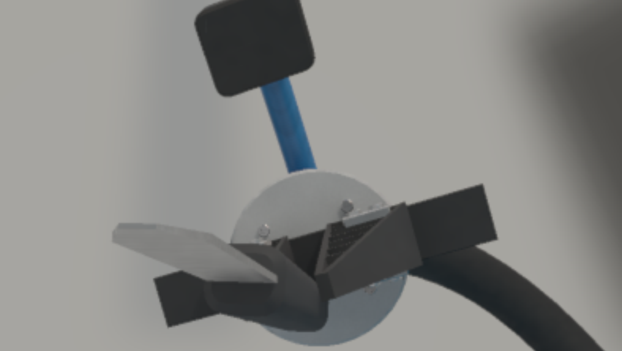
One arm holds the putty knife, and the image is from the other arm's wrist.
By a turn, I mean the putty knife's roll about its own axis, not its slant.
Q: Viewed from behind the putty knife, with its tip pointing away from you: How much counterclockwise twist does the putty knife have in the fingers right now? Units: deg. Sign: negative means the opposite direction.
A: 17
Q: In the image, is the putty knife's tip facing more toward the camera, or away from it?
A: toward
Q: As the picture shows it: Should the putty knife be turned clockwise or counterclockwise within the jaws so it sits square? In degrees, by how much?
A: counterclockwise, 17°
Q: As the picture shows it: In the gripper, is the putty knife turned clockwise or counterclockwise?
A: clockwise
